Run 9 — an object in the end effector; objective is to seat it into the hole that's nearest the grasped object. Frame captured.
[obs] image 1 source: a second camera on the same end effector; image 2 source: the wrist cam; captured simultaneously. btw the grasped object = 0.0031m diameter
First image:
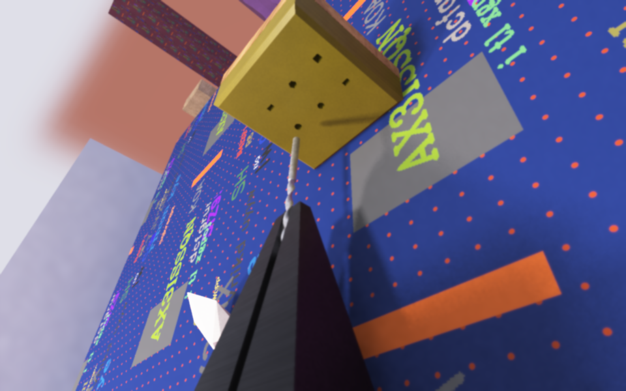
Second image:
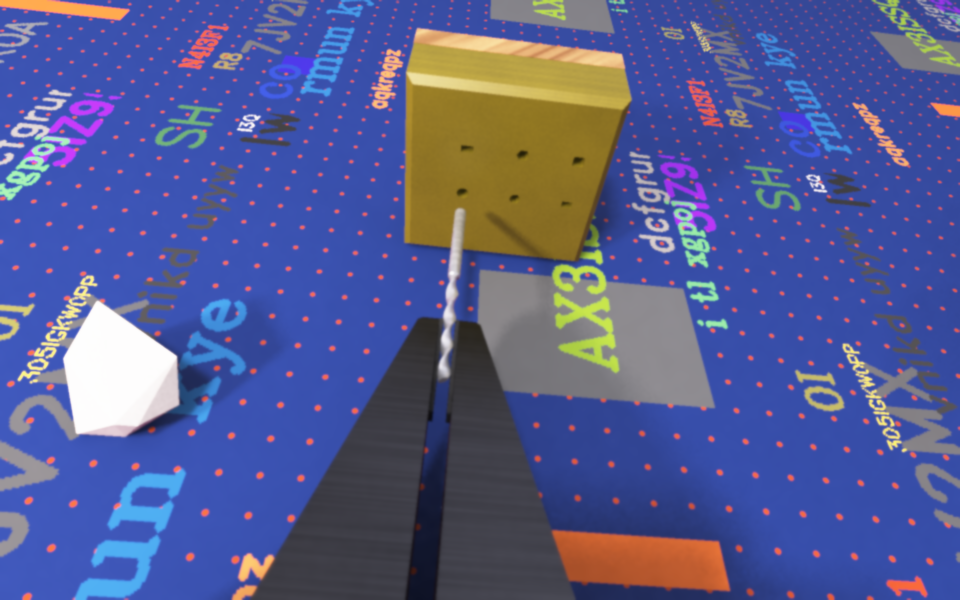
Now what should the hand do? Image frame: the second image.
It's lined up and straight, so guide it straight in.

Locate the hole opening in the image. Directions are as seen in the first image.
(298, 126)

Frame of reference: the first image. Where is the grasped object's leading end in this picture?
(296, 139)

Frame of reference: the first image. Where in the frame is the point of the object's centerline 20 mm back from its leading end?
(293, 171)

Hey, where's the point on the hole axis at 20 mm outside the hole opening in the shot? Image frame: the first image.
(294, 156)

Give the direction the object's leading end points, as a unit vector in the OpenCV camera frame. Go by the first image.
[0.05, -0.75, 0.66]

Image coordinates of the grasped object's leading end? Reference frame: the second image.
(460, 211)

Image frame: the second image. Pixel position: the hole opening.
(462, 193)

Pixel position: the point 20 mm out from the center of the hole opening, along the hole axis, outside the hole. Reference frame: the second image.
(457, 239)

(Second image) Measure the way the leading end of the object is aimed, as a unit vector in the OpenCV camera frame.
[0.05, -0.75, 0.66]

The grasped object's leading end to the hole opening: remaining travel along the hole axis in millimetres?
8.6 mm

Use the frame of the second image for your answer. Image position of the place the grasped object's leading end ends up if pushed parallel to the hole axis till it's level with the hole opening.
(462, 192)

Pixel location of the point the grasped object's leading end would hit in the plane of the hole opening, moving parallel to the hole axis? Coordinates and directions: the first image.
(298, 126)
